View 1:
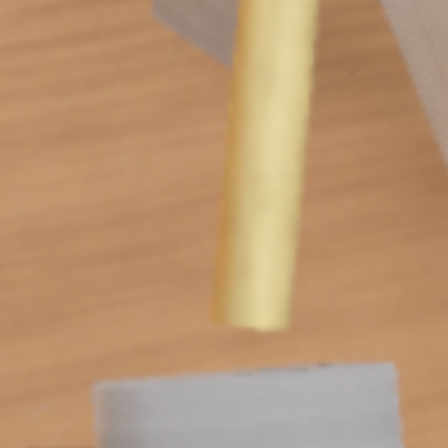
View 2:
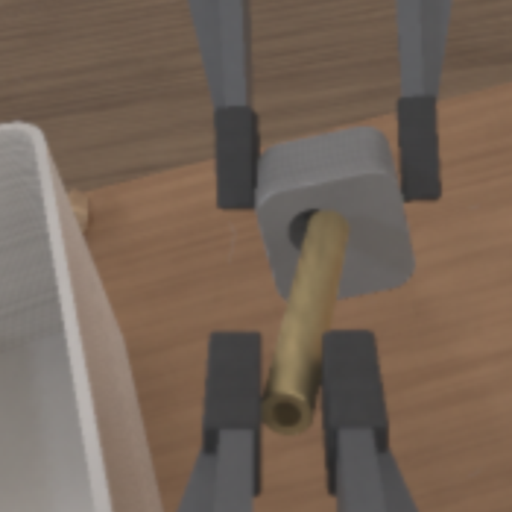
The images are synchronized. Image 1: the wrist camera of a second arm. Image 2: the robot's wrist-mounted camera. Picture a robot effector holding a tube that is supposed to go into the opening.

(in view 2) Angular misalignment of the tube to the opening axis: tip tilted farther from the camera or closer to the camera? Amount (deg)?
3 deg farther

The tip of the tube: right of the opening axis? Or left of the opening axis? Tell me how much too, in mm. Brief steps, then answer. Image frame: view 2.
Tip at [328, 228], opening at [313, 231]
Gap along the axis ≈ 4.6 mm
Pushed straight in, it lands at [327, 216]
Its miss has a component of 15.3 px right
Scale that way ≈ 5.05 px/mm
Offset = 15.3 / 5.05 = 3.0 mm
Final answer: 3.0 mm right

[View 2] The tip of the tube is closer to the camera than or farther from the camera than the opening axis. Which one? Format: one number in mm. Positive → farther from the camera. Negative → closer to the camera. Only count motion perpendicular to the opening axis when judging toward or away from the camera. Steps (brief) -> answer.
View 2: tip at [328, 228], opening at [313, 231]
View 1: tip at [249, 326], opening at [281, 369]
Let g be the gap along the axis, d the offset away from view 2's camera, and s the offset to the right in view 2
s ≈ 3.0 mm
In view 2 it looks -0.4 mm out along the axis: 0.52 g + 0.85 d - 0.01 s = -0.4
In view 1 it looks 4.5 mm out along the axis: 1.0 g + 0.02 d = 4.5
Solving: g = 4.6 mm, d = -3.2 mm
Final answer: -3.2

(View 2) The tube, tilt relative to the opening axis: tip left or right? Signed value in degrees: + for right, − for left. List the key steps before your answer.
Tip at [328, 228]
50 mm back along its center line: [290, 393]
If it were straight, that would be at [348, 403]
The difference has a component of 55.9 px left
At about 6.71 px/mm, that's 55.9 / 6.71 = 8.3 mm
Its back end leans asin(8.3 / 50) = 10° that way, so its tip points right
Final answer: 10
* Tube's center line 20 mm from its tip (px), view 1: [267, 127]
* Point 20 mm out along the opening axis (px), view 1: [265, 174]
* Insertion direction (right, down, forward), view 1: [0.08, 0.99, -0.13]
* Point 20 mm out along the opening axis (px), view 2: [318, 289]
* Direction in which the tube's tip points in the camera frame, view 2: [0.13, -0.39, 0.91]
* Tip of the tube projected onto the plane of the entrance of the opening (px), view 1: [253, 372]

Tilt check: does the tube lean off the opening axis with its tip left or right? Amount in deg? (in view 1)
10 deg left
